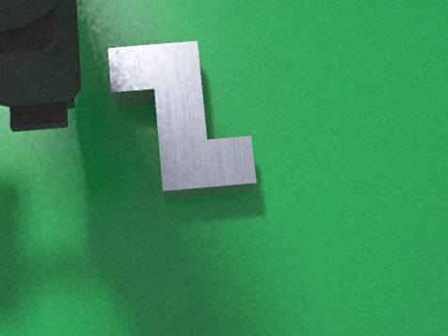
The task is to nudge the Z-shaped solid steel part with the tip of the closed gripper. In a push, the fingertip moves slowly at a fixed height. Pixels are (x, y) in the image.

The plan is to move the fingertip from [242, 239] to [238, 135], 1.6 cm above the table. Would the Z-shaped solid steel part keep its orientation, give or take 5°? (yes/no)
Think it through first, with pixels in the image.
In the image, it goes mostly up.
The center of mass is at [180, 121].
The push's line passes right of the center of mass.
Pushing up, right of the center of mass, turns it counterclockwise.
Answer: no
